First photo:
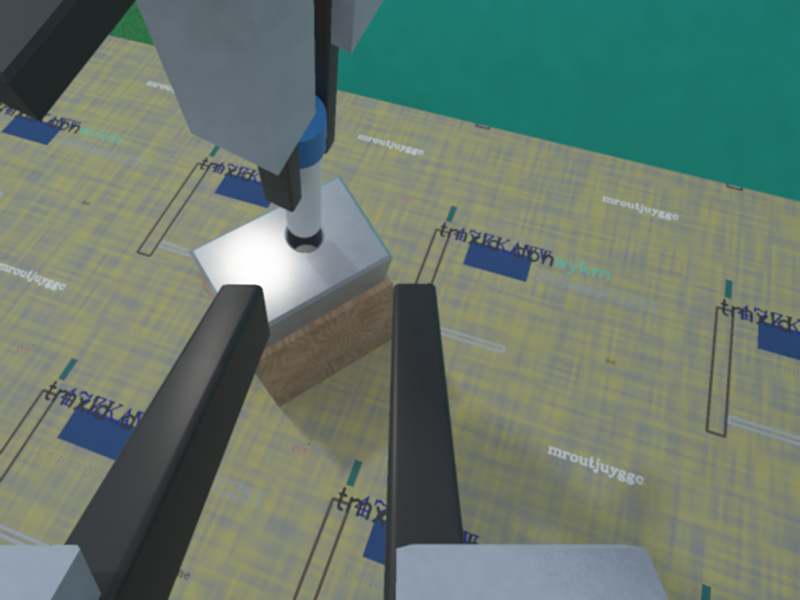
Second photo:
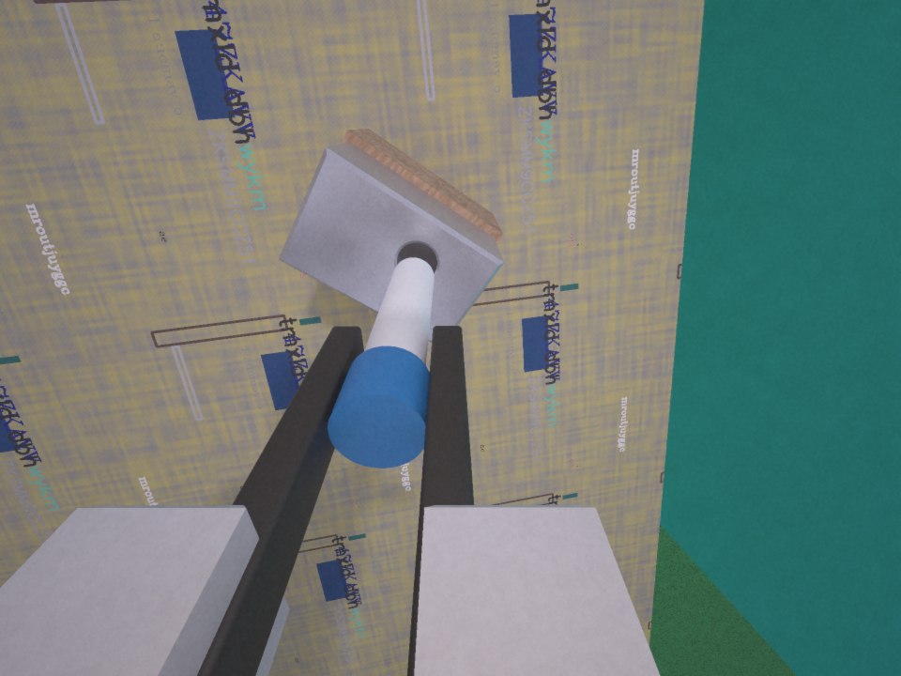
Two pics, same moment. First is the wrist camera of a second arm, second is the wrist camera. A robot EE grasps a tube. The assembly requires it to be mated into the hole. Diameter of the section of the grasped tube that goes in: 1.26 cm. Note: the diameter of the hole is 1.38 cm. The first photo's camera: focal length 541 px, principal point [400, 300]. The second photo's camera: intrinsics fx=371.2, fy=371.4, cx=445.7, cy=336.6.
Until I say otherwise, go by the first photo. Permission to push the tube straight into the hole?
Yes. It's lined up and straight, so guide it straight in.
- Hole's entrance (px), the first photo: [304, 234]
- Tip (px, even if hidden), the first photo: [304, 222]
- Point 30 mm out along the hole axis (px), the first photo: [302, 201]
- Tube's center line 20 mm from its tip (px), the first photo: [302, 198]
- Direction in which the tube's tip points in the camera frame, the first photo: [-0.14, 0.25, 0.96]
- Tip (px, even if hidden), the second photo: [414, 276]
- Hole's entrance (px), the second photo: [416, 263]
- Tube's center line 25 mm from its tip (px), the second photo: [406, 311]
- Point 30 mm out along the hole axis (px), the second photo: [408, 299]
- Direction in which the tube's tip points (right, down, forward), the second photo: [0.01, -0.50, 0.87]
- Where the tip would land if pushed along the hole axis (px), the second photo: [416, 263]
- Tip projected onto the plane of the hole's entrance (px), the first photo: [305, 234]
